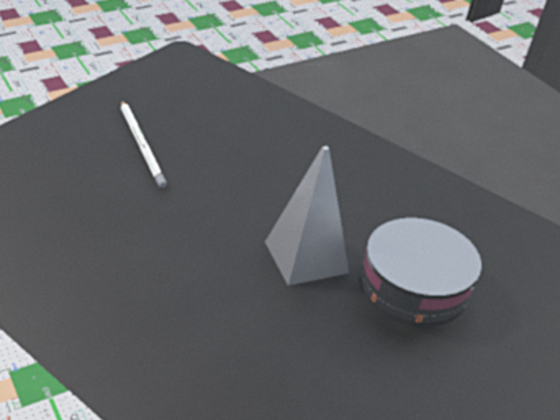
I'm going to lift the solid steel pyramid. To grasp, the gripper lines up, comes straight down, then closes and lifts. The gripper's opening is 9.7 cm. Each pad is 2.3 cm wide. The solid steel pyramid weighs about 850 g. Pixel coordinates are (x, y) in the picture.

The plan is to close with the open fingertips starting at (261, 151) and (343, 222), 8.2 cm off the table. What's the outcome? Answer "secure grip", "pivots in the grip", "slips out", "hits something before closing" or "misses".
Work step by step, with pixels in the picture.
Way in: clear.
The fingers overlap it by 1.0 cm from their tips.
They meet a corner or a slope.
That's too steep for friction to hold.
Answer: slips out
